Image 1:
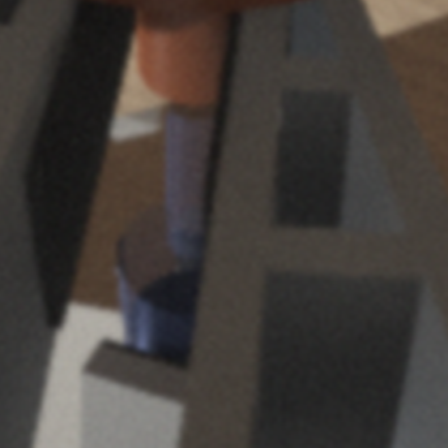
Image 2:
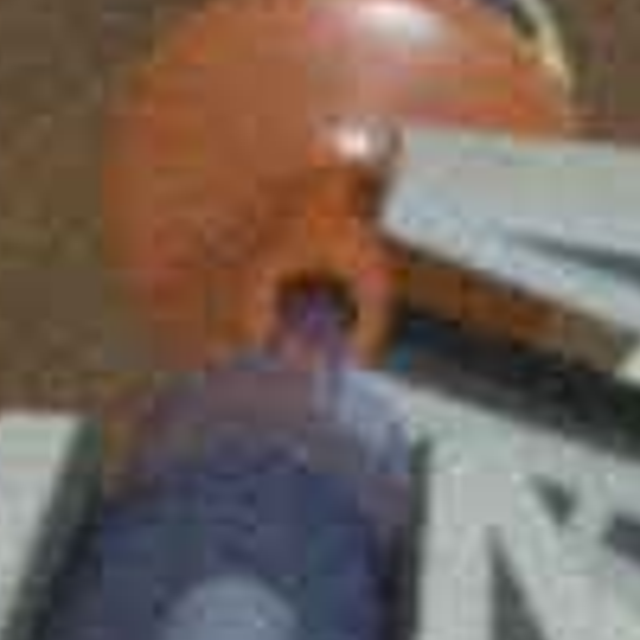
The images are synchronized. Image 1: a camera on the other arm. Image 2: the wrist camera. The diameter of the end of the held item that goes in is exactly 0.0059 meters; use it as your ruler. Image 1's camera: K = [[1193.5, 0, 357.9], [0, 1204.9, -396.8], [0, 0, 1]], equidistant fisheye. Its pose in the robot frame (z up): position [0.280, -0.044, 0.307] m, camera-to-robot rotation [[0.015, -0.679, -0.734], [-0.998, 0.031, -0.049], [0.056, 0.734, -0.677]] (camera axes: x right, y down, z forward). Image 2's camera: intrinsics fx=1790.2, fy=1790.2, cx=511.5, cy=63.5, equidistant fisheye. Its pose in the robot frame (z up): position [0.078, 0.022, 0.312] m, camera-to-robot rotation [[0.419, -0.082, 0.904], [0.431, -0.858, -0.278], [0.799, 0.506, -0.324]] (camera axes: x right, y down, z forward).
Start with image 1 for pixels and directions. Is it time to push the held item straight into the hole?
Yes. It's lined up and straight, so slide it straight in.
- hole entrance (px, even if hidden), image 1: (194, 64)
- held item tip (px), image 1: (194, 101)
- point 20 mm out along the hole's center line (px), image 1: (195, 213)
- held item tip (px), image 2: (309, 332)
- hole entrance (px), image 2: (315, 309)
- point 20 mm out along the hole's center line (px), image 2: (285, 427)
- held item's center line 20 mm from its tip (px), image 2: (277, 458)
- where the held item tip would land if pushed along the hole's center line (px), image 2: (315, 309)
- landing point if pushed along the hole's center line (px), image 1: (194, 64)

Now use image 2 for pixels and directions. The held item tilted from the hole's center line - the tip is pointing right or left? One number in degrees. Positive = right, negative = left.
0
